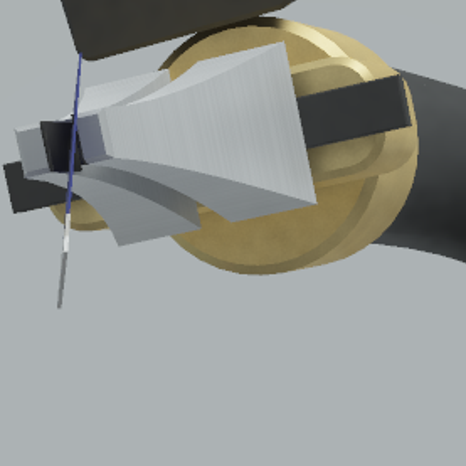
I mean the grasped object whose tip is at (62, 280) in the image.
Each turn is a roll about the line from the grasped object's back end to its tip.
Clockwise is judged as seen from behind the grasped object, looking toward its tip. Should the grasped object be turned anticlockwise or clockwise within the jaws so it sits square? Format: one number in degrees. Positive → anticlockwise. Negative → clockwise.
-28
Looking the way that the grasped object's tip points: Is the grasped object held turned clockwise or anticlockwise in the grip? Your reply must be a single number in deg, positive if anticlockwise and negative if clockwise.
28
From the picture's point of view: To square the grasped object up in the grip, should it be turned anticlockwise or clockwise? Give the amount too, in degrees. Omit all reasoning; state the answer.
Anticlockwise, 28°
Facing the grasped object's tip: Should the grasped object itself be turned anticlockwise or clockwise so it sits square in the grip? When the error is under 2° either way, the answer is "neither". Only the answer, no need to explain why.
Anticlockwise
